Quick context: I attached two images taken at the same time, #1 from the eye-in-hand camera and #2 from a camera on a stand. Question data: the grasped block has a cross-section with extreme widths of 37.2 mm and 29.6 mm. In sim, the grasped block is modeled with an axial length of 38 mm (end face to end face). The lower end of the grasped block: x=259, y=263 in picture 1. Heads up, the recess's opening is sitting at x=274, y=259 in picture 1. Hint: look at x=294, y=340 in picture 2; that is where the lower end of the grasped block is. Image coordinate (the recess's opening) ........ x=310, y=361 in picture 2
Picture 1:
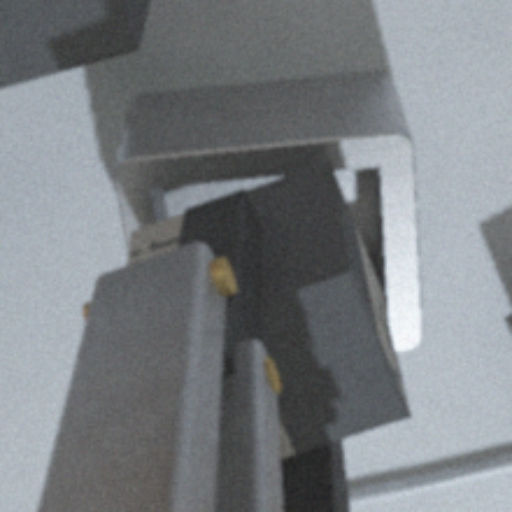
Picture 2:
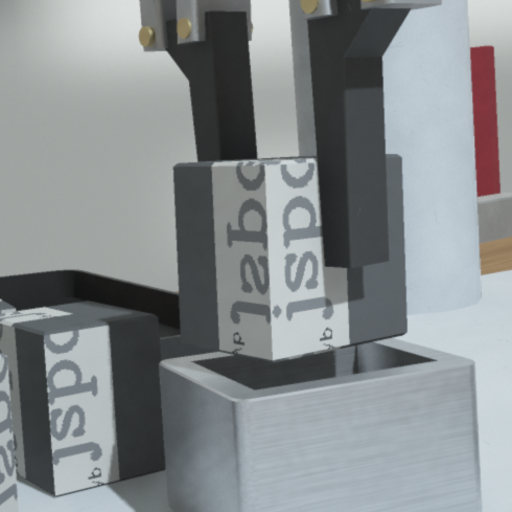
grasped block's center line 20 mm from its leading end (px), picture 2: x=290, y=245
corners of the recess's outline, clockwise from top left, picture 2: x=190, y=361, x=356, y=337, x=438, y=360, x=254, y=390
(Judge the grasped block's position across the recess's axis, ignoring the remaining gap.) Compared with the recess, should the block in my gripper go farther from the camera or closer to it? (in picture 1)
It should go farther from the camera.
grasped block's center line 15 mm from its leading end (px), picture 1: x=262, y=306
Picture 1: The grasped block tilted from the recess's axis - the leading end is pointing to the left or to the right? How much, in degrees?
left, 1°
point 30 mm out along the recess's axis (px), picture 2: x=302, y=217
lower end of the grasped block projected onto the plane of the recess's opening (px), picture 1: x=259, y=251
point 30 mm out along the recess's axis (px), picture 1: x=278, y=349
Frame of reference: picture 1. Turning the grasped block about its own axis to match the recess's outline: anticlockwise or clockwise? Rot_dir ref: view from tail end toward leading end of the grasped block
clockwise
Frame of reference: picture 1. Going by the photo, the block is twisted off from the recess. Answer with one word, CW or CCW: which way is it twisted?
CCW
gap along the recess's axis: 4.4 mm
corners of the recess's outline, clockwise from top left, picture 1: x=150, y=189, x=380, y=166, x=389, y=325, x=176, y=345
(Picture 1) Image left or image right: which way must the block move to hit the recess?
Image right
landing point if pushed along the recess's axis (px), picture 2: x=295, y=361
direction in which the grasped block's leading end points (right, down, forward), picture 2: [0.04, 1.00, 0.06]
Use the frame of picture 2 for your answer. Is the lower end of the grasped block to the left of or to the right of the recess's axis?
left
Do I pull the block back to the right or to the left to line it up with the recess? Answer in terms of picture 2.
right
